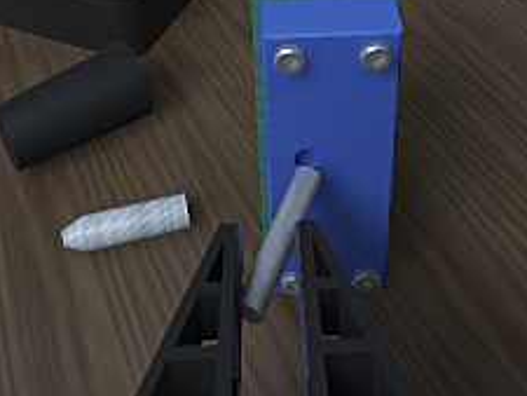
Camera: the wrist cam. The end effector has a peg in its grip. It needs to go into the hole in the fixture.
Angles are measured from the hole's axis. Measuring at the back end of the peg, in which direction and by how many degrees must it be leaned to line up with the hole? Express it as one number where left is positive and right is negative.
-25°
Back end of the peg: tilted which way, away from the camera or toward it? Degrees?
Away from the camera, 3°
